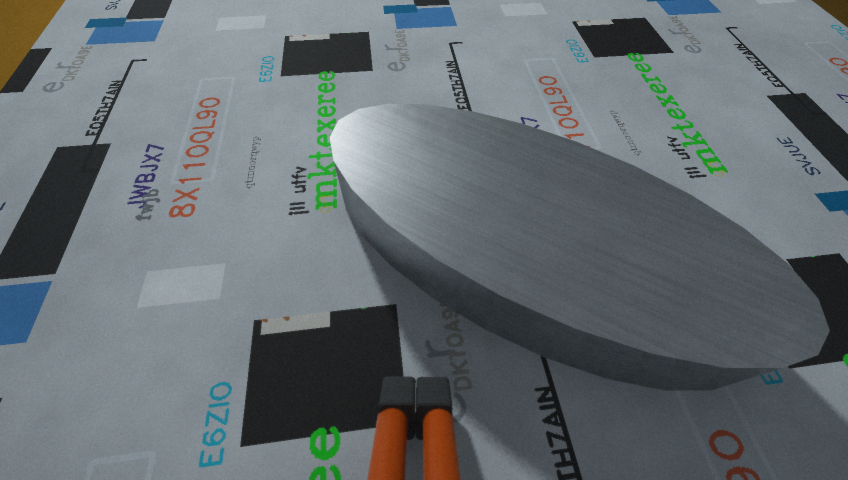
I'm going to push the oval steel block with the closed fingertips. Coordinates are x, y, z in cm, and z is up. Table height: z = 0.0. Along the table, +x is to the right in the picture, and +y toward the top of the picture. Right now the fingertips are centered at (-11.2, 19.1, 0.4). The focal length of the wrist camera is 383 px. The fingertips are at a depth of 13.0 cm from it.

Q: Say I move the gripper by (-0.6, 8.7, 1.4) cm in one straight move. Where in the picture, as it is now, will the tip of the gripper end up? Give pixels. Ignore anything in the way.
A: (403, 172)

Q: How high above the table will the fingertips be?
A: 1.9 cm

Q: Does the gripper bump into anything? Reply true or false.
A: true

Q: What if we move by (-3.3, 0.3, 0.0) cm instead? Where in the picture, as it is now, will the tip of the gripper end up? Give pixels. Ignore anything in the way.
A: (318, 383)

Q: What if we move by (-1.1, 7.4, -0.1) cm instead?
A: (392, 217)
